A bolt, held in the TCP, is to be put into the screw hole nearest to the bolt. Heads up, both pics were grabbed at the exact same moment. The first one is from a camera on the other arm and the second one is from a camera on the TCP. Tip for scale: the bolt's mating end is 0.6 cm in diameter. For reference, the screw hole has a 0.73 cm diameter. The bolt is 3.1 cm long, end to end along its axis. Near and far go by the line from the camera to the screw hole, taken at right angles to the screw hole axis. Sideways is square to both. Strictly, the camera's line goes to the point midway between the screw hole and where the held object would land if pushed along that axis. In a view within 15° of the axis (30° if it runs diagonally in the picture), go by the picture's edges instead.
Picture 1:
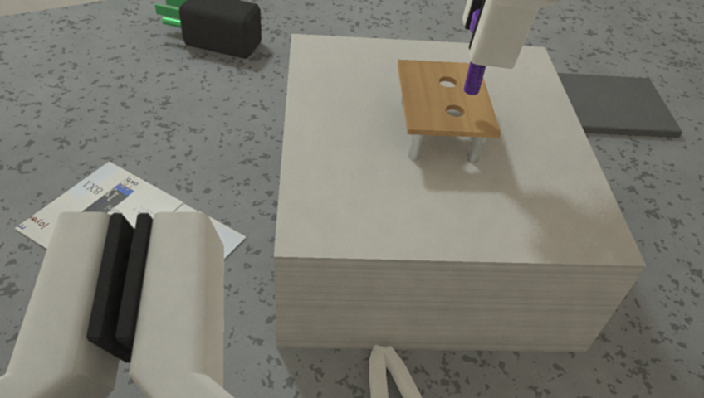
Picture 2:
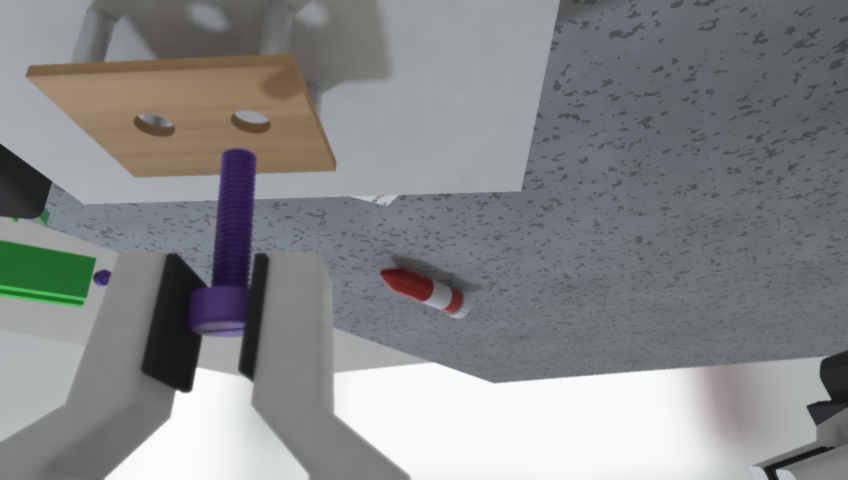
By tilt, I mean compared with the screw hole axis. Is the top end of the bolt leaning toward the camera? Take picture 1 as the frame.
Yes
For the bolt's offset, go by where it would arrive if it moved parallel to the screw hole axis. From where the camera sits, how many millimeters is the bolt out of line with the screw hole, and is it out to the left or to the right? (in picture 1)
3.9 mm, to the right
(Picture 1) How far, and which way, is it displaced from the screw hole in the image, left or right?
3.9 mm right
